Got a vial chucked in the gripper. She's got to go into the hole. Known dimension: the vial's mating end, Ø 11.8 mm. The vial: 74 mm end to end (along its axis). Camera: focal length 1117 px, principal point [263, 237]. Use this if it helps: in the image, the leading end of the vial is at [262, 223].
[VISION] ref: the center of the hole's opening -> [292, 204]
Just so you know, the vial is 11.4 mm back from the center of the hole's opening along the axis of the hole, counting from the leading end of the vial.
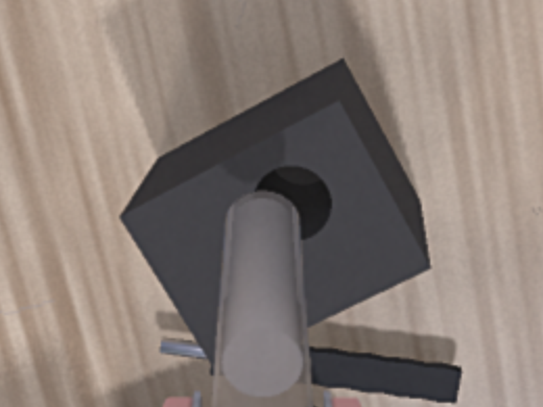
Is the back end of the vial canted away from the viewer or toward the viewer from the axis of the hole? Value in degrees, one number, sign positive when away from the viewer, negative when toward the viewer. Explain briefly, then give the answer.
Tip at [262, 223]
30 mm back along its center line: [262, 318]
If it were straight, that would be at [242, 296]
The difference has a component of 17.5 px away from the viewer
At about 6.94 px/mm, that's 17.5 / 6.94 = 2.5 mm
Its back end leans asin(2.5 / 30) = 5° that way, so its tip points toward the viewer
So: 5
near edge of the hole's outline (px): [300, 166]
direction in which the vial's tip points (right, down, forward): [0.00, -0.43, 0.90]
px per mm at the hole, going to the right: 6.0
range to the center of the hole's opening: 18.6 cm
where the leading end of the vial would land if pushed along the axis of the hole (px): [268, 200]
